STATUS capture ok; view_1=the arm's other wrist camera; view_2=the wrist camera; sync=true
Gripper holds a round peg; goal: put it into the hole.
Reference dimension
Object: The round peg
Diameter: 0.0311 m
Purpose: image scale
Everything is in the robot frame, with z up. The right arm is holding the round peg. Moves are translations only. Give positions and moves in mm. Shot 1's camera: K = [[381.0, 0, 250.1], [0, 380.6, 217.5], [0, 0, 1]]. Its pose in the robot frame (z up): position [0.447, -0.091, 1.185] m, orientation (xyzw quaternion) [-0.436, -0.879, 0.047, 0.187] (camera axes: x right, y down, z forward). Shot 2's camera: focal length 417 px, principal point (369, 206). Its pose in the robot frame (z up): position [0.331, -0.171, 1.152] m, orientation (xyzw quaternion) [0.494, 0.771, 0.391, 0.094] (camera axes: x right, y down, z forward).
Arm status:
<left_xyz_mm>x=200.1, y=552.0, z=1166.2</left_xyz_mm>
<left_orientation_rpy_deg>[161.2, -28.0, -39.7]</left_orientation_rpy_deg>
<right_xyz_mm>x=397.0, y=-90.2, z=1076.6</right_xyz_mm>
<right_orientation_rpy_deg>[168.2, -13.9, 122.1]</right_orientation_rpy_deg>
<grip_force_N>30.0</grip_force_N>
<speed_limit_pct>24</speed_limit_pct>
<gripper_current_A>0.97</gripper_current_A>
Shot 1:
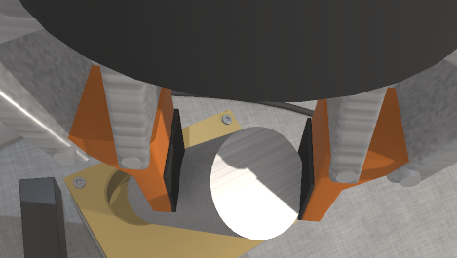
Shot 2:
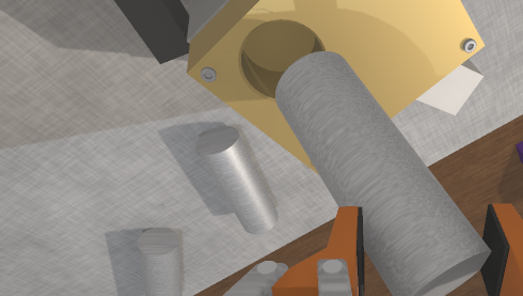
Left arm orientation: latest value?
[161.2, -28.0, -39.7]
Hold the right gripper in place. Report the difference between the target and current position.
x=0.0, y=0.0, z=0.0
